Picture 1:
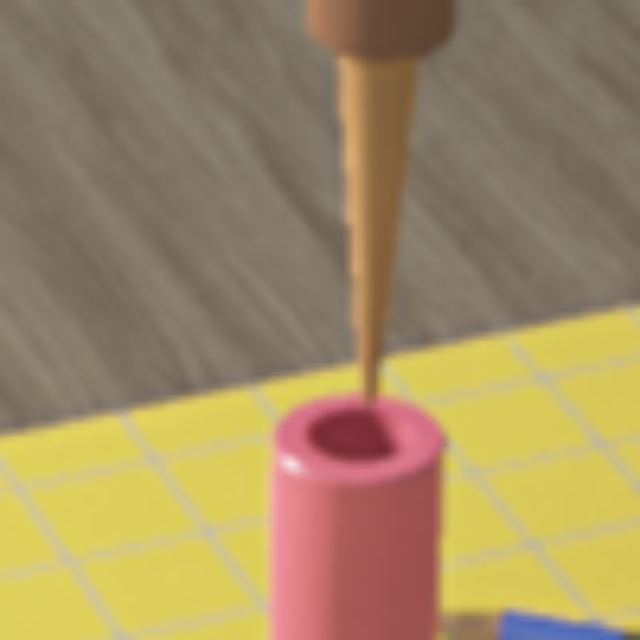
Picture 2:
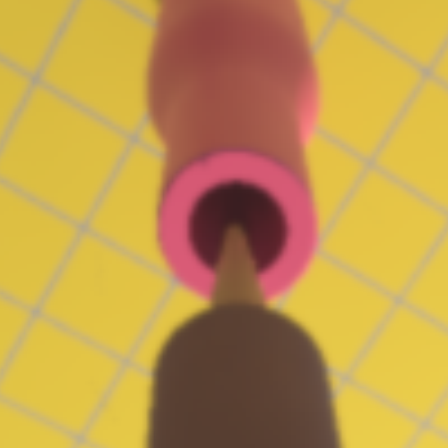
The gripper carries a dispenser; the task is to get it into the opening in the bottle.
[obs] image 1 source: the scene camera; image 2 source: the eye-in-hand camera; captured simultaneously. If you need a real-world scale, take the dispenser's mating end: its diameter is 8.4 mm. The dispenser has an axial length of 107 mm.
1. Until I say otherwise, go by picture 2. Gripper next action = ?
It's lined up and straight, so slide it straight in.

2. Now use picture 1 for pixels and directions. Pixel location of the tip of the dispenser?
[369, 400]

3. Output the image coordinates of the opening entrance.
[359, 435]

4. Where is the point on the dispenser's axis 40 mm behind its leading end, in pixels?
[381, 49]

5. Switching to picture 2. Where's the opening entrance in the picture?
[238, 230]

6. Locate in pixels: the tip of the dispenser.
[234, 233]

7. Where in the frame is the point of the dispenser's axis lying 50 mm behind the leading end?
[243, 424]

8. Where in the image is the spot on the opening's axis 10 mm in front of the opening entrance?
[238, 259]

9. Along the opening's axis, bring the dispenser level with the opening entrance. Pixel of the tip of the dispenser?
[234, 222]

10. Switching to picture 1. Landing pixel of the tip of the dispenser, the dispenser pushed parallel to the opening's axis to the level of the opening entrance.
[368, 436]
